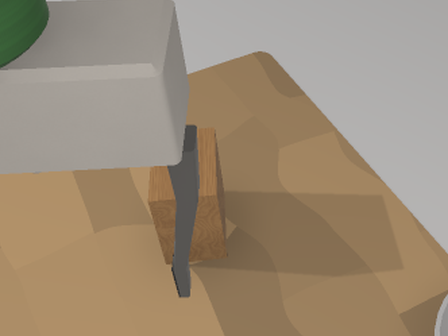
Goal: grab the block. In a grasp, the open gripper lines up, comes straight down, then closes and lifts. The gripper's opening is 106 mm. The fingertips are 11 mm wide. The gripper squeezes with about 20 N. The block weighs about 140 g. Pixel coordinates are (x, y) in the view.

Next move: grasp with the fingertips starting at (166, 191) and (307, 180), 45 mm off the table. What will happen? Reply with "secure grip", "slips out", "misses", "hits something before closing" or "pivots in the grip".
hits something before closing
